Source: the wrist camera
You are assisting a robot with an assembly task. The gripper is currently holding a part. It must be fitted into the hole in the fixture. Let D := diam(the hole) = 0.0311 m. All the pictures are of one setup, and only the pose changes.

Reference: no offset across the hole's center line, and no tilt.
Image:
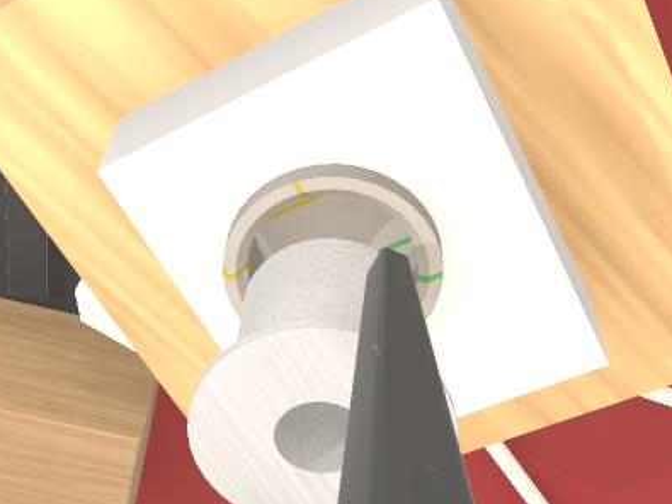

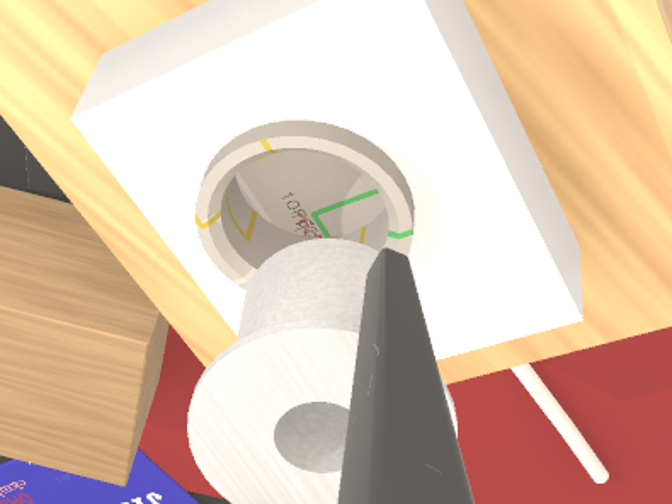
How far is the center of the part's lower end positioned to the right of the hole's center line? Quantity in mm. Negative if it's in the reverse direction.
7.5

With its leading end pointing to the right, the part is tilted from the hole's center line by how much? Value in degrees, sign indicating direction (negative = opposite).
-3.3

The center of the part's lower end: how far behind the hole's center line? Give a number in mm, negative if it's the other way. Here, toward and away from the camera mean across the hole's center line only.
2.8

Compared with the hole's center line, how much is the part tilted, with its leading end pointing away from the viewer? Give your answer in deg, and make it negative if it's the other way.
9.4

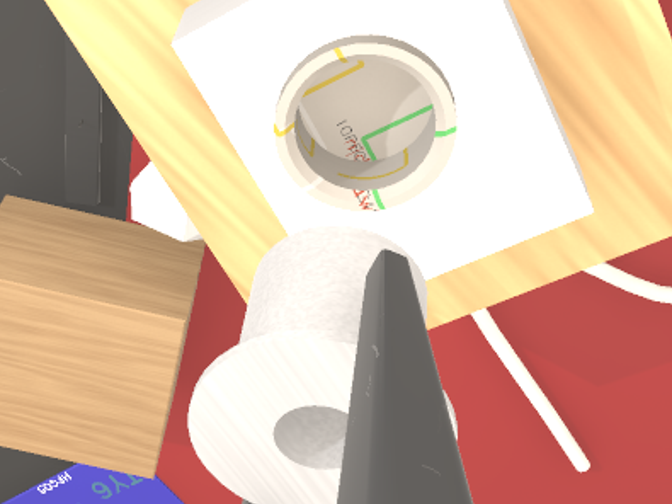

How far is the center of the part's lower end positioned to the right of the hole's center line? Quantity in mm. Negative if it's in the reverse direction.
-3.5

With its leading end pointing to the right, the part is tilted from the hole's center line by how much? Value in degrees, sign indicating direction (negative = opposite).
3.0

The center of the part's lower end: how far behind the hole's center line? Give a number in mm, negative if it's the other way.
-1.4

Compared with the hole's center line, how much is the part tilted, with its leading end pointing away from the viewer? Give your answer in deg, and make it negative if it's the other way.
-6.7

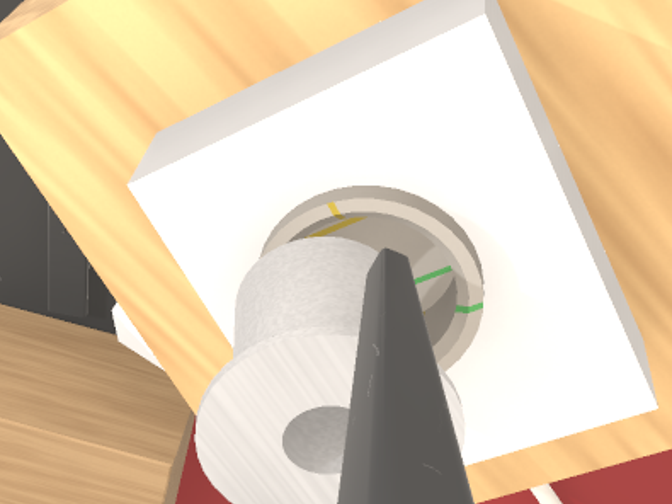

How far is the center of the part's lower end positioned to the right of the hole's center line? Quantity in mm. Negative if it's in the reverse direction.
-7.3

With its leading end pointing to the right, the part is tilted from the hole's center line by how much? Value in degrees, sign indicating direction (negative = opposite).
-8.8

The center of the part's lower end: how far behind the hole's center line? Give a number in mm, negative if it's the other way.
0.9

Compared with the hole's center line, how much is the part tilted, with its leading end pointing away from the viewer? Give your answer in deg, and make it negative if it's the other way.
-2.9

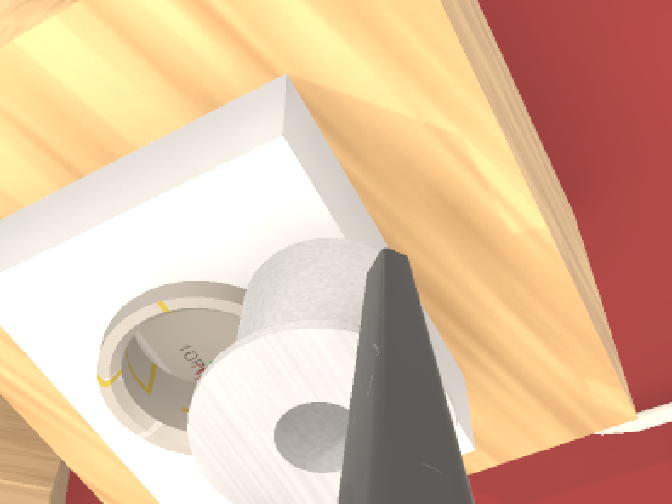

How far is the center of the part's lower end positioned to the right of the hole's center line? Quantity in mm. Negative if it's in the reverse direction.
21.8

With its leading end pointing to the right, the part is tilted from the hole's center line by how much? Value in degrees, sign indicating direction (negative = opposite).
2.5

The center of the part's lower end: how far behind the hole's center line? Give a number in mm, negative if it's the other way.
-20.4

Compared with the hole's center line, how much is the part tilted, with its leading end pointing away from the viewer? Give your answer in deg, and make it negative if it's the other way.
3.2
